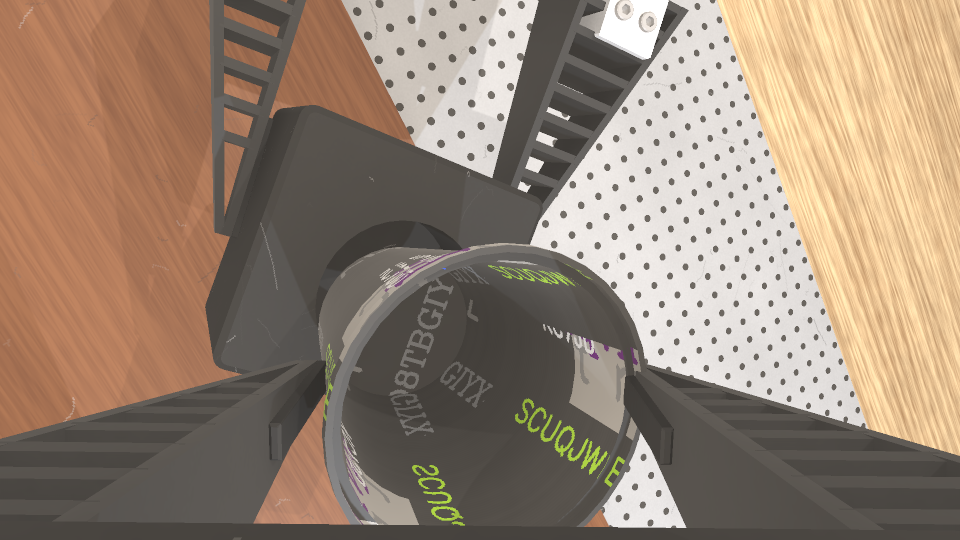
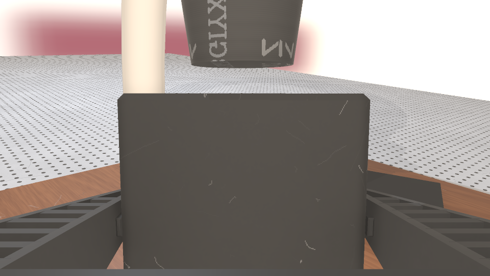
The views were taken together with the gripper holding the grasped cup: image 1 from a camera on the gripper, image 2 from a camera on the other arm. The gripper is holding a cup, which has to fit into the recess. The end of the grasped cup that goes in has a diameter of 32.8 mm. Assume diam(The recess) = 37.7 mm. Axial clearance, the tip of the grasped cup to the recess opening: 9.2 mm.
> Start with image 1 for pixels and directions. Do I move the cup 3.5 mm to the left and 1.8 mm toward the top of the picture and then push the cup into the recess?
Not yet. That move goes the wrong way. Move the cup 3.5 mm to the right and 1.8 mm toward the top of the picture. Then push it straight in.
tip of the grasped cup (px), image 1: (396, 324)
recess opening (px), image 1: (400, 304)
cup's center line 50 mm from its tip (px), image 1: (489, 408)
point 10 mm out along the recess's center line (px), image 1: (413, 315)
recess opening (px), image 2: (233, 93)
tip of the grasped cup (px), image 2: (242, 64)
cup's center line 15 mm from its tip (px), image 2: (242, 17)
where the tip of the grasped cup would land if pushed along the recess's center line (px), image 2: (242, 93)
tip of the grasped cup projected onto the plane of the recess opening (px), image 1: (385, 313)
